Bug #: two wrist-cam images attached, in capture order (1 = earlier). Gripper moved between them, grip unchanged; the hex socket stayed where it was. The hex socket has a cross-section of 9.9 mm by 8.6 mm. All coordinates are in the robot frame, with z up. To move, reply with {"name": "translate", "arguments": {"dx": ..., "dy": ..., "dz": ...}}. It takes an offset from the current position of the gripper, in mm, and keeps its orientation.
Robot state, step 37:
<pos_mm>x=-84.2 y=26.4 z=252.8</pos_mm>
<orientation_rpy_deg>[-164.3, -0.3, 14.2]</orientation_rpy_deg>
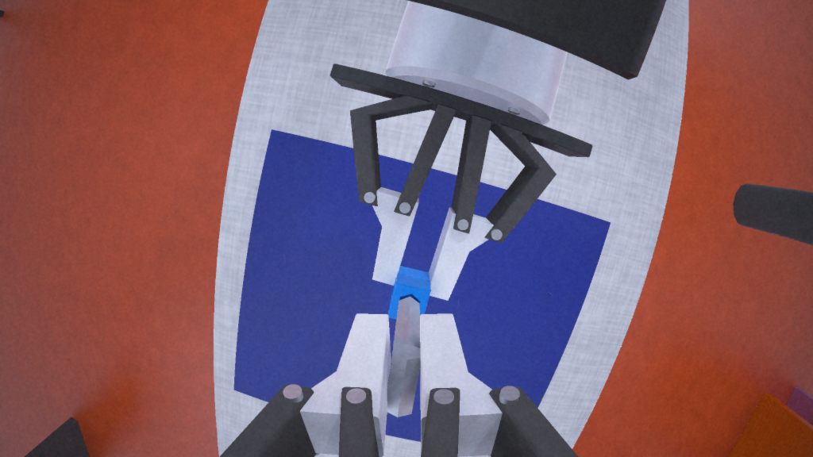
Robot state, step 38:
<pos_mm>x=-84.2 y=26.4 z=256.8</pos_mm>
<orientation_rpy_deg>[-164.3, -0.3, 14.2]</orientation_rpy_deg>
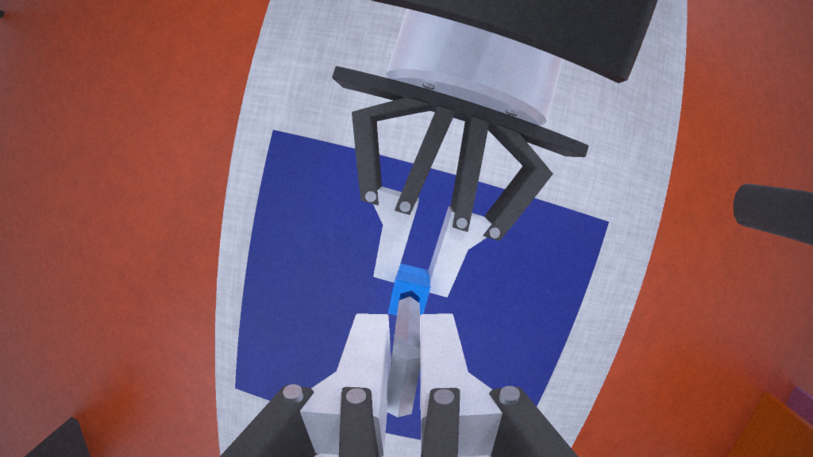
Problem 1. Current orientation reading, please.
[-164.3, -0.3, 14.2]
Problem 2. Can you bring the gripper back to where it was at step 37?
{"name": "translate", "arguments": {"dx": 0.0, "dy": 0.0, "dz": -4.0}}
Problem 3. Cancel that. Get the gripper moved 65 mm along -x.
{"name": "translate", "arguments": {"dx": -65.0, "dy": 0.0, "dz": 0.0}}
